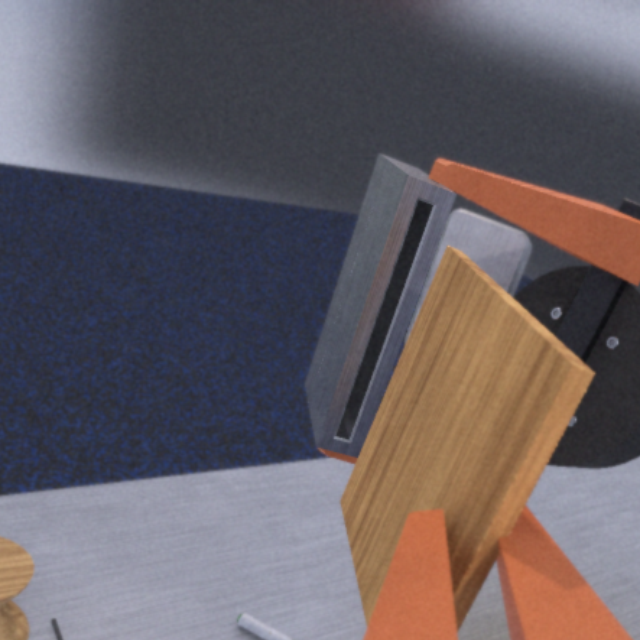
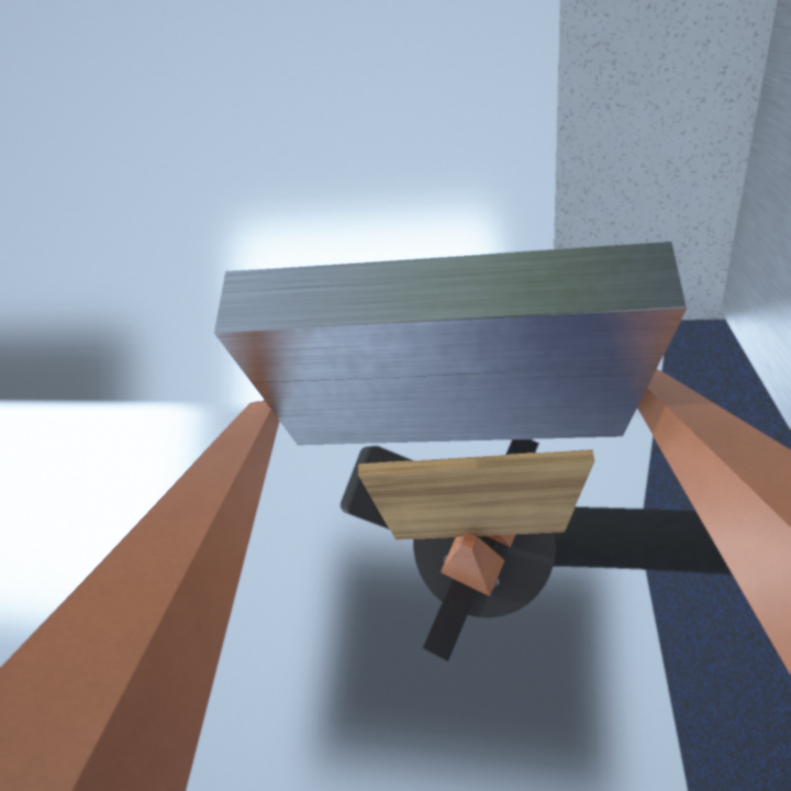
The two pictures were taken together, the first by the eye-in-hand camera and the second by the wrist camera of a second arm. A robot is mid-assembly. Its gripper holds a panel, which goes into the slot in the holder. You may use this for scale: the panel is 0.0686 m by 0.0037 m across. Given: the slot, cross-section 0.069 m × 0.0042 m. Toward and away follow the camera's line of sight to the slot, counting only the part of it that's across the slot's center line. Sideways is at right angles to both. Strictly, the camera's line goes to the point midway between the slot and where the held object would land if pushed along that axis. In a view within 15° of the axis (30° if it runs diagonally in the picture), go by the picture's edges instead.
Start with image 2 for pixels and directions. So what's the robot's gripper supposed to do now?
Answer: Roll the panel 2° anticlockwise, as seen from its rear end. Shift the panel 0.41 cm to the left. Then slide it straight in.

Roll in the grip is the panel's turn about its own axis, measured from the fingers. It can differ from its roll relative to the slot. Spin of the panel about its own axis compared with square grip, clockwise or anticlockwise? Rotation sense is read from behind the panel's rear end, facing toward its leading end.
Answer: clockwise

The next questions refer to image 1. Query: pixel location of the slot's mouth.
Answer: x=382, y=328

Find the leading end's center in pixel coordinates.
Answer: x=396, y=384

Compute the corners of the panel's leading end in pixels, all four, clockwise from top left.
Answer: x=447, y=244, x=461, y=251, x=353, y=504, x=339, y=500

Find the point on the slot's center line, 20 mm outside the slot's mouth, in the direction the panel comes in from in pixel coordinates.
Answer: x=393, y=351

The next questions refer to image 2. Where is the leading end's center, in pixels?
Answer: x=473, y=462

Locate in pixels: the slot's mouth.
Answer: x=454, y=415

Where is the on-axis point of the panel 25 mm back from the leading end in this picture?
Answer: x=475, y=488

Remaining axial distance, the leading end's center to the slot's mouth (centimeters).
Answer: 3.29 cm

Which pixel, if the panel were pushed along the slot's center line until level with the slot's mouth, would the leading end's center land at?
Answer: x=470, y=415

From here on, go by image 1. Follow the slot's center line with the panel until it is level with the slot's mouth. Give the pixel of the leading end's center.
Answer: x=377, y=342
